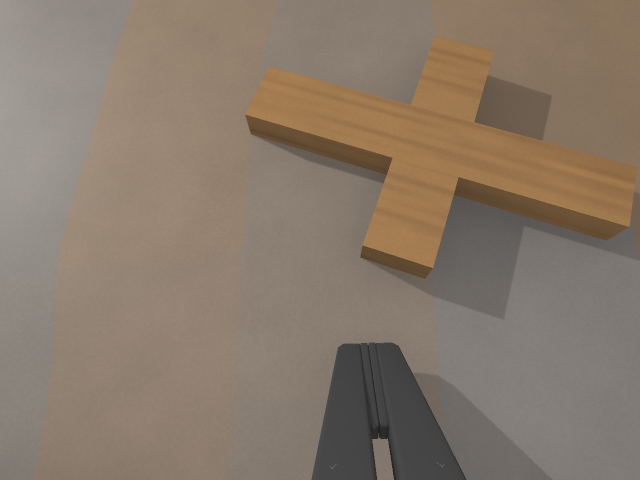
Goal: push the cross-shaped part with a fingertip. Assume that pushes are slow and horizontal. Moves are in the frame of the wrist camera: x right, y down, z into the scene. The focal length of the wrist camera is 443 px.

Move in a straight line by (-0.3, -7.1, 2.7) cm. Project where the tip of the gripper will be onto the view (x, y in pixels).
(348, 111)

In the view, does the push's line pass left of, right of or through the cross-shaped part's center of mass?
Left of it

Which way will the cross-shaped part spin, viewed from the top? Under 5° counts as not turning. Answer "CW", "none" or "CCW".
CW

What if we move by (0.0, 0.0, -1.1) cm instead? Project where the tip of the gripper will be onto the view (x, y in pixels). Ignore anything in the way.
(372, 359)
